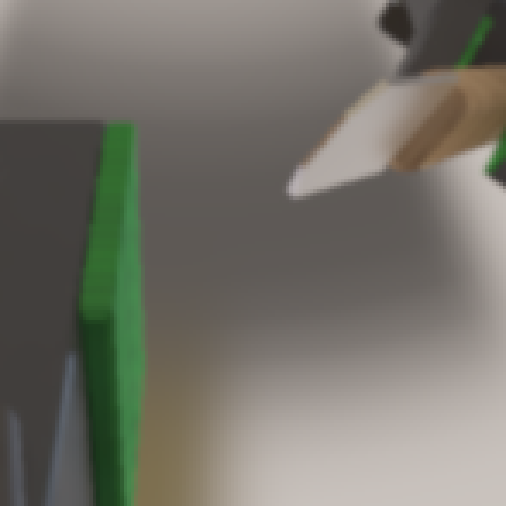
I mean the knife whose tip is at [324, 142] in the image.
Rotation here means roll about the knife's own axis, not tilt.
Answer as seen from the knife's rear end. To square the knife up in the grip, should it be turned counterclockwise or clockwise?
Clockwise
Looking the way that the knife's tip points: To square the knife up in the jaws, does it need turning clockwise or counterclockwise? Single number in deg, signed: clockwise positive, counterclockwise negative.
5.8
